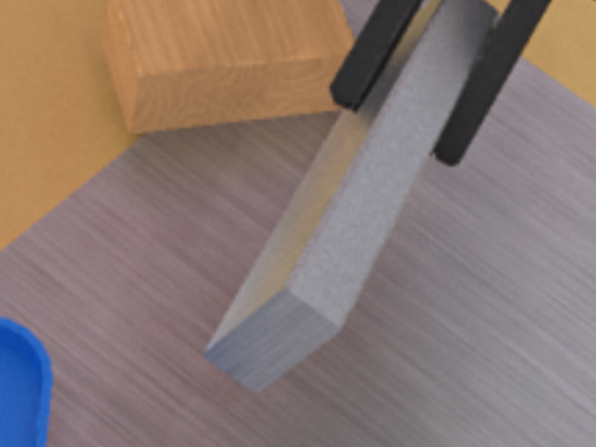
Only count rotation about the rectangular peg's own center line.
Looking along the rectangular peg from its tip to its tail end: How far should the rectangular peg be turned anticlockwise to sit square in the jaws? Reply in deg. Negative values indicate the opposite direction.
+18.7
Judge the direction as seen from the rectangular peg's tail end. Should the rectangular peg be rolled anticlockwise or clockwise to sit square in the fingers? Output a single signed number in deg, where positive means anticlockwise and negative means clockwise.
-18.7
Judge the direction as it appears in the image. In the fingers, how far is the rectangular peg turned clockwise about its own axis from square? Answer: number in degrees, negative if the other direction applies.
+18.7
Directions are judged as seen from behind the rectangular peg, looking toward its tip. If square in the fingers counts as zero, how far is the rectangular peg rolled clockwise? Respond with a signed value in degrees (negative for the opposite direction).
-18.7
